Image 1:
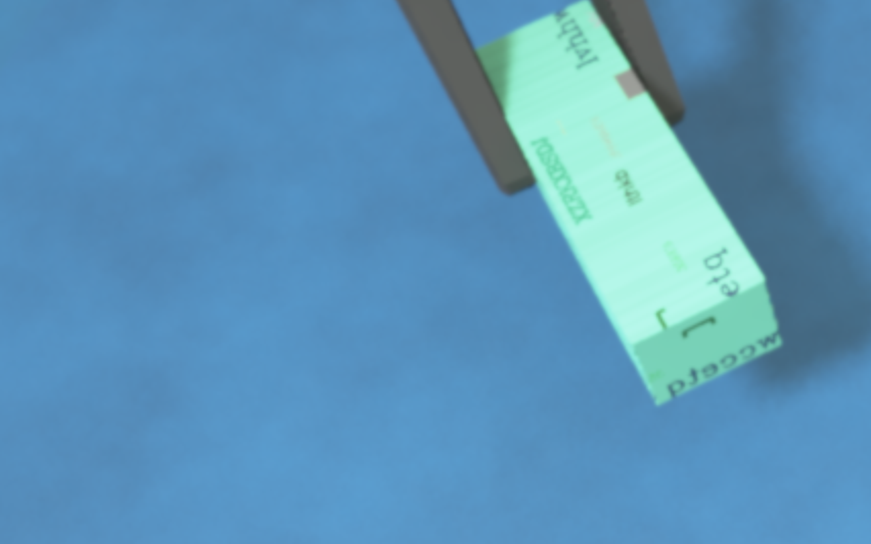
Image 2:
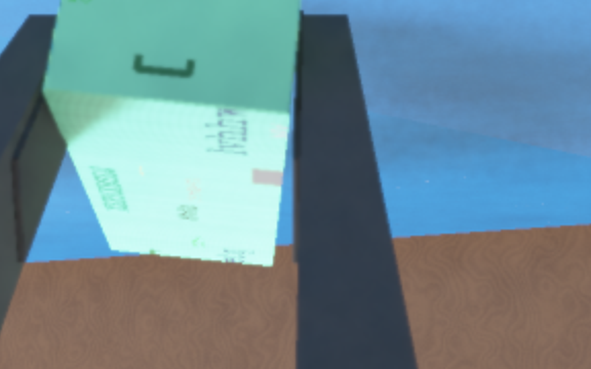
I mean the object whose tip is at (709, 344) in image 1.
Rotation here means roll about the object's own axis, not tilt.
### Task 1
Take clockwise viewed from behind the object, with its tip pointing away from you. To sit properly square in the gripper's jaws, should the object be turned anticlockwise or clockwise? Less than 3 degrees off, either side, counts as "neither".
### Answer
Anticlockwise
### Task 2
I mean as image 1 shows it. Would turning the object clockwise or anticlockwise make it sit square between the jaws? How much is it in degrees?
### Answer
5 degrees clockwise
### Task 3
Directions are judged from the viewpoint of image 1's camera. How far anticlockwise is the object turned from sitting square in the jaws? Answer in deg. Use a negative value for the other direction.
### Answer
5
